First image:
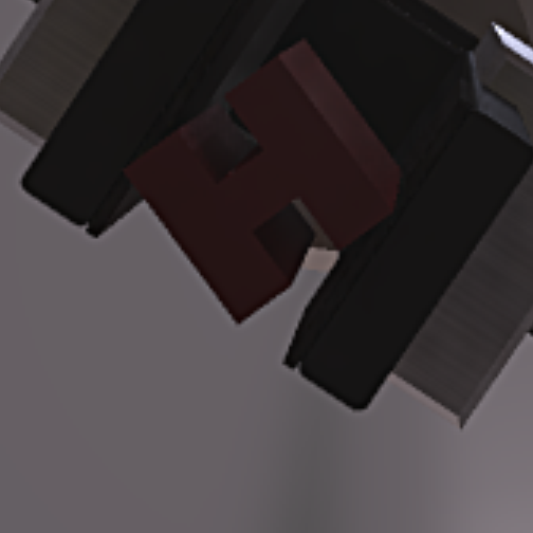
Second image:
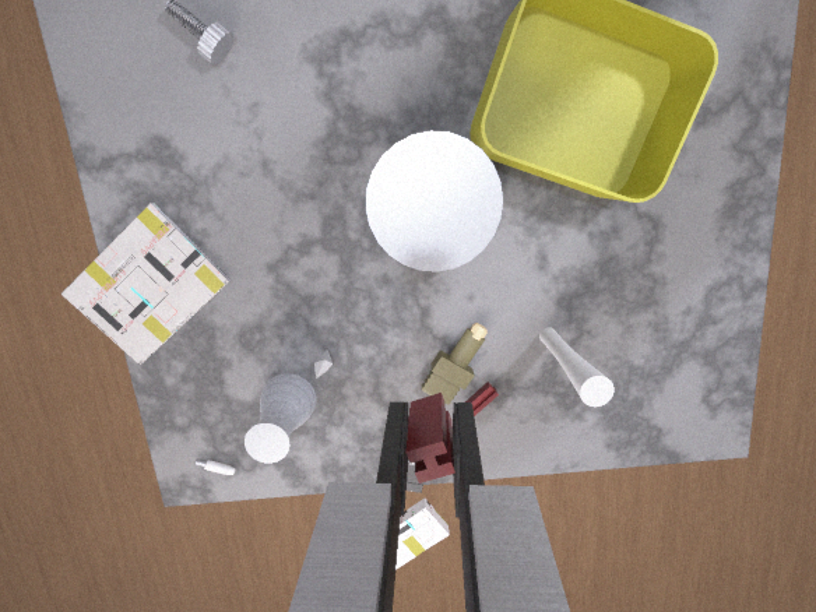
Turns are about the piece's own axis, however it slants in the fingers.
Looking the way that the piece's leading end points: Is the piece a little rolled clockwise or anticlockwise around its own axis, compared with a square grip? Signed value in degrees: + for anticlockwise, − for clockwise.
+20
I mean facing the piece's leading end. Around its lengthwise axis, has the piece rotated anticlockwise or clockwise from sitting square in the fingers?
Clockwise
